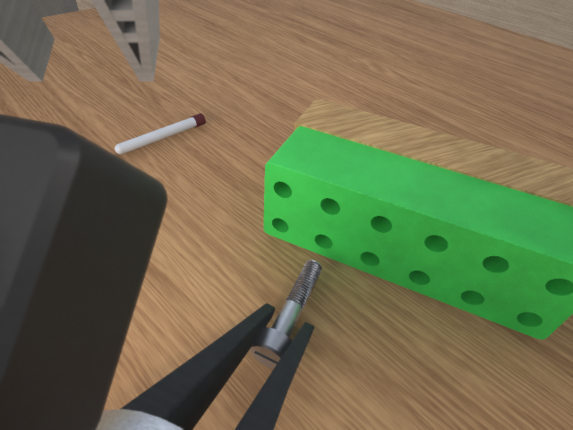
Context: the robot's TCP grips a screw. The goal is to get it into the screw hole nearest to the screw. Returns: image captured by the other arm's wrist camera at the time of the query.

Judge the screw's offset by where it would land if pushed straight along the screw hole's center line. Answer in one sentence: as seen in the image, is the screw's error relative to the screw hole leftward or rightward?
Its error is rightward.

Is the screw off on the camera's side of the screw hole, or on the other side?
the other side

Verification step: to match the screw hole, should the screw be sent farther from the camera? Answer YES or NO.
NO
